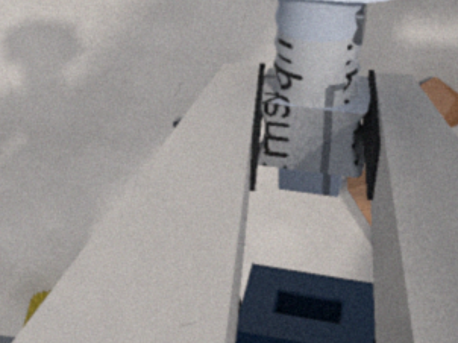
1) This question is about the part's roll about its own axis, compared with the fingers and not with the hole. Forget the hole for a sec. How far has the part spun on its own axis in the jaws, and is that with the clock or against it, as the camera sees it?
9 degrees with the clock
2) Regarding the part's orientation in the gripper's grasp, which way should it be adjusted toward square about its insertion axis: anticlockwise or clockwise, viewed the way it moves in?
Anticlockwise
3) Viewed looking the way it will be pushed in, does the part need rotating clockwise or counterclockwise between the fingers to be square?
counterclockwise
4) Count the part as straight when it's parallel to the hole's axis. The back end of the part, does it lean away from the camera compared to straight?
Yes
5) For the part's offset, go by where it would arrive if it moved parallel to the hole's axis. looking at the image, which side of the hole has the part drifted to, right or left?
left
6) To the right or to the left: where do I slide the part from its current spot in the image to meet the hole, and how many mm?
To the right, 2.3 mm
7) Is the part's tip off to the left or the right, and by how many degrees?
The right, 2°
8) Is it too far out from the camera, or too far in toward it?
Too far out from the camera, 3.8 mm.
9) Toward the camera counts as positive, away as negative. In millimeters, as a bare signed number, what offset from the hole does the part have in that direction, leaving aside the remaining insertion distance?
-3.8
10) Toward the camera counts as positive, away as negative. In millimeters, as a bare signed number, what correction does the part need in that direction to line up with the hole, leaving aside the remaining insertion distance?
3.8
